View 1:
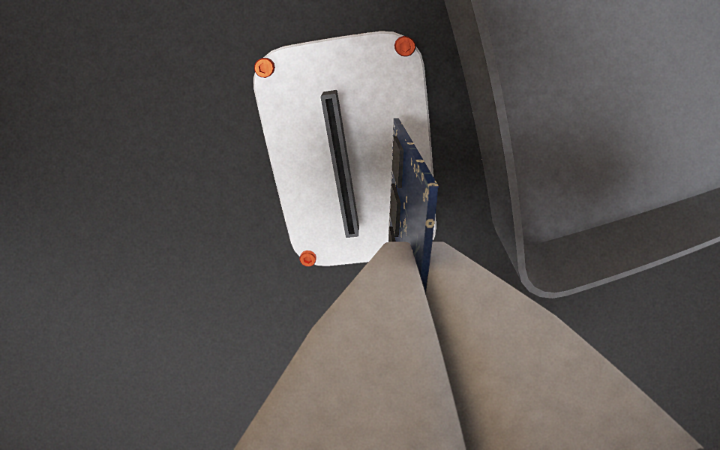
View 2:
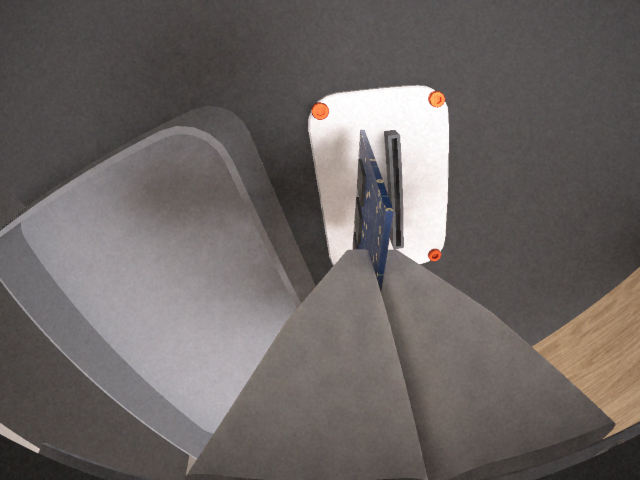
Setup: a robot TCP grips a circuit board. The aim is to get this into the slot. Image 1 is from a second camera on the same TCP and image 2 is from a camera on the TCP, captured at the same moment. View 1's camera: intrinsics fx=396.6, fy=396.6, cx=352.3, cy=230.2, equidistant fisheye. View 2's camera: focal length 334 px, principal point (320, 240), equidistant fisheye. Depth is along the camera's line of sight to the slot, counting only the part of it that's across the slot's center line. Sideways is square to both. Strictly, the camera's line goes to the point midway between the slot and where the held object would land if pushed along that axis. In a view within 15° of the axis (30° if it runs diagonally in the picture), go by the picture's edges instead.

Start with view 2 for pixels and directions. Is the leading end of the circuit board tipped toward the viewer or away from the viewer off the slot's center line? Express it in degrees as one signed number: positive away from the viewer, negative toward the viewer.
-1
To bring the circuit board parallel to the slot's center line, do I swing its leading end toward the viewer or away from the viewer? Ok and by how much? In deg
away, 1 degree
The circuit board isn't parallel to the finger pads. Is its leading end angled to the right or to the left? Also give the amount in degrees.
right, 1 degree
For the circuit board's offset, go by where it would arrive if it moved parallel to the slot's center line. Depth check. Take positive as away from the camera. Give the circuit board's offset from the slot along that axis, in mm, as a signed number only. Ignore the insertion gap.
-11.6
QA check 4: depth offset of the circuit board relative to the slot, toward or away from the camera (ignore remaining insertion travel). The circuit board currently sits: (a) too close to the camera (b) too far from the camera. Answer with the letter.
a
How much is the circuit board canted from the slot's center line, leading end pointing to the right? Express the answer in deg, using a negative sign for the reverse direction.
+4
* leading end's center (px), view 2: (358, 191)
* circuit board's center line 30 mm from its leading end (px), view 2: (366, 238)
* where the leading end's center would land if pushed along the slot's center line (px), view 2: (356, 185)
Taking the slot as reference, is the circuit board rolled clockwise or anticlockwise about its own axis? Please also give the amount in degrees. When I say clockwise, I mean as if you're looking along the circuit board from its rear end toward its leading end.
clockwise, 9 degrees
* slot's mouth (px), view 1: (340, 170)
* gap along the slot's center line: 5.6 mm
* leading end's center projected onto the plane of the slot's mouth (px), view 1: (391, 184)
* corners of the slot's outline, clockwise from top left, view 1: (325, 99), (332, 98), (354, 233), (348, 234)
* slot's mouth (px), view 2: (397, 196)
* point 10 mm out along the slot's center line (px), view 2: (403, 208)
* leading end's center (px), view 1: (392, 192)
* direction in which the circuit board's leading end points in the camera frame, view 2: [0.01, -0.58, 0.81]
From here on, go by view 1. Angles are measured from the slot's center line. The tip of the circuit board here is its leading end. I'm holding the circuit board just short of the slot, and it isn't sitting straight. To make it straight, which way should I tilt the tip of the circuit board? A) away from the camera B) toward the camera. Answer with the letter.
B
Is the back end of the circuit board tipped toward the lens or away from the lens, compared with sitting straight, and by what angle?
Toward the lens, 2°
